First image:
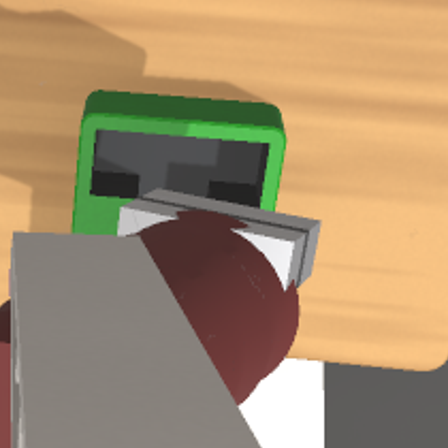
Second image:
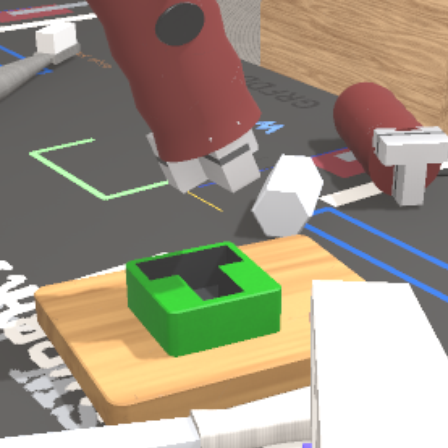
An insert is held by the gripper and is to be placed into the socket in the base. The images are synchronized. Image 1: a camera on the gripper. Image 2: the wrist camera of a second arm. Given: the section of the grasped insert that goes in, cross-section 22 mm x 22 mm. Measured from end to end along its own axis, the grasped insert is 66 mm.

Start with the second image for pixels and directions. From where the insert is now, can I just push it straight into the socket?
Not yet. Tilt the insert's tail end 22° right and 2° away from the camera, pivoting on its leading end. Move the insert 6.3 mm left and 3.7 mm toward the camera. Then guide it straight in.
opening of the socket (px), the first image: (172, 217)
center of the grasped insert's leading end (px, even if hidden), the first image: (226, 283)
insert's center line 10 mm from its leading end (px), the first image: (201, 302)
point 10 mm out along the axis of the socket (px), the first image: (171, 243)
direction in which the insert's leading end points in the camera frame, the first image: [0.48, -0.31, 0.82]
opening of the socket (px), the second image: (202, 274)
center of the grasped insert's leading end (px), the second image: (227, 174)
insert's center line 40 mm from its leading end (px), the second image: (155, 9)
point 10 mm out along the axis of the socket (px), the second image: (201, 236)
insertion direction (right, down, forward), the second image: [-0.02, 0.84, 0.55]
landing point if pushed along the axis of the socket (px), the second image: (228, 267)
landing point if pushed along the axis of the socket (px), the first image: (221, 217)
